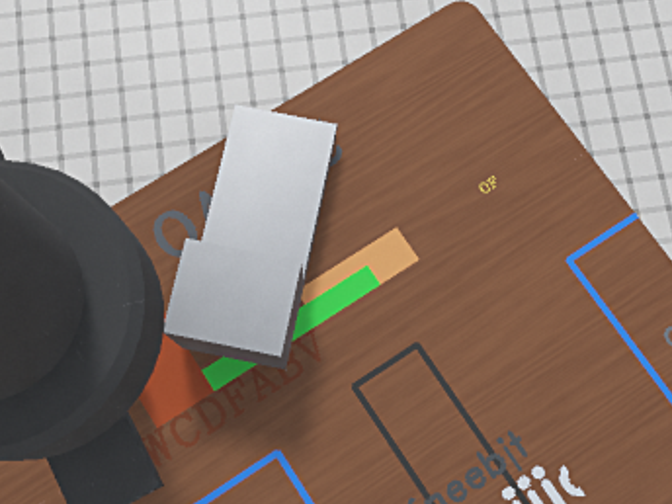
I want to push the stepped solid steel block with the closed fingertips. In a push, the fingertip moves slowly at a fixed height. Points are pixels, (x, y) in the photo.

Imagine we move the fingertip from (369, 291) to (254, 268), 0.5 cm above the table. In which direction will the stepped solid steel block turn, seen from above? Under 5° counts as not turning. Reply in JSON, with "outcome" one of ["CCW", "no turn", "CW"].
{"outcome": "no turn"}
